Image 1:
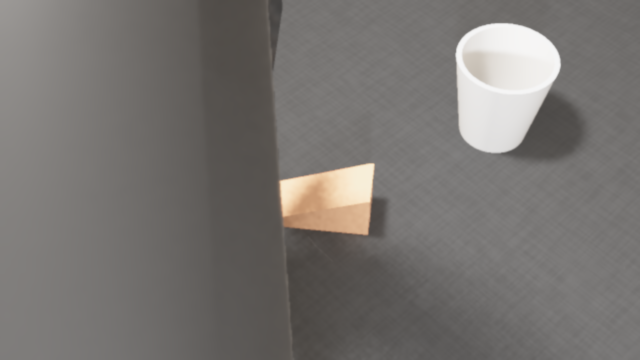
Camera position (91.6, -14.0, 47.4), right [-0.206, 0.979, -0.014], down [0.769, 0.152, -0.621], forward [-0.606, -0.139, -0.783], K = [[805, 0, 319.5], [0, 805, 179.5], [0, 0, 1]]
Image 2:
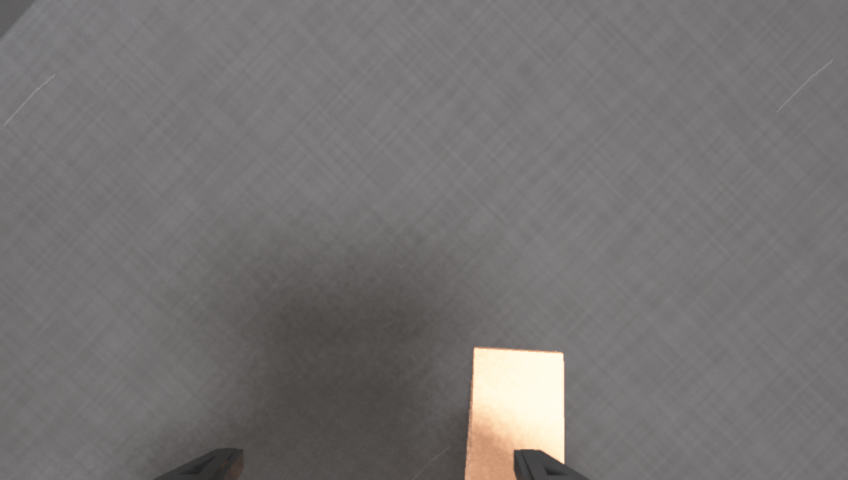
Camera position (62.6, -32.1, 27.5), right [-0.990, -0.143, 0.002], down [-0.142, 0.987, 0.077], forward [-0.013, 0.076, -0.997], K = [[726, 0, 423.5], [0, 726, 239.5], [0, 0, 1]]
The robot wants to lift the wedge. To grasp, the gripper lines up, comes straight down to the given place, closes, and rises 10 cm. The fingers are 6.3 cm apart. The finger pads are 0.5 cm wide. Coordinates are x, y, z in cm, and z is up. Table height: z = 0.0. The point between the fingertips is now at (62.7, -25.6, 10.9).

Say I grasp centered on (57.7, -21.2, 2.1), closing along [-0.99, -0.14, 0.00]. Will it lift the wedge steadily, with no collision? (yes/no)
yes
